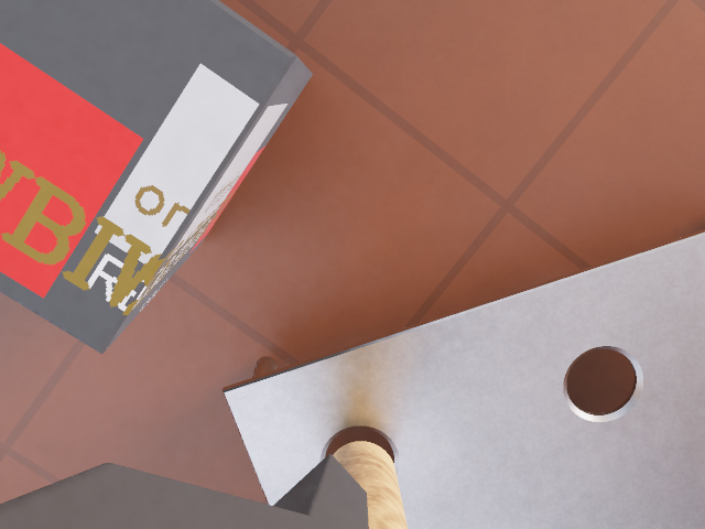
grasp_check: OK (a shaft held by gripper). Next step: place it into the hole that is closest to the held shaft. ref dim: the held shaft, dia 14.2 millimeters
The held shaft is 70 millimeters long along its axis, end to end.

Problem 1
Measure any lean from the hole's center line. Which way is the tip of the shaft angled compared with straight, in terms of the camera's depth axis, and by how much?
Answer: Away from the camera, 13°

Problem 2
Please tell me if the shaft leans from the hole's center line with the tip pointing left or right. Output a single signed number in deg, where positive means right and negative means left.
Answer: 1

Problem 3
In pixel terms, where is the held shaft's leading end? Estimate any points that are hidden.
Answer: [360, 475]

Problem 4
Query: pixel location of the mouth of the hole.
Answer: [359, 462]

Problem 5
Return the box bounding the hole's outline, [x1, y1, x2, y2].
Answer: [324, 430, 394, 494]

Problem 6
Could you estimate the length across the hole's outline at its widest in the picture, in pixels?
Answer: 70 px

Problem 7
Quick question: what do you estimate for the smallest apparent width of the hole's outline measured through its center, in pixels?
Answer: 64 px

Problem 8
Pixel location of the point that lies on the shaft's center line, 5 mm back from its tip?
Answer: [361, 482]

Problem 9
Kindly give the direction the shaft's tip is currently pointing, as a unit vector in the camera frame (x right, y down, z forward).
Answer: [0.00, 0.00, 1.00]

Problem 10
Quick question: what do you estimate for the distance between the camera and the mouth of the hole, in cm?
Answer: 16.1 cm

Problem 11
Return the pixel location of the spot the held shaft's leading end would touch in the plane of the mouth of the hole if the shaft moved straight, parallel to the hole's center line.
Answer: [359, 462]

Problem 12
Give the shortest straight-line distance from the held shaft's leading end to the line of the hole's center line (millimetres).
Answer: 0.1 mm
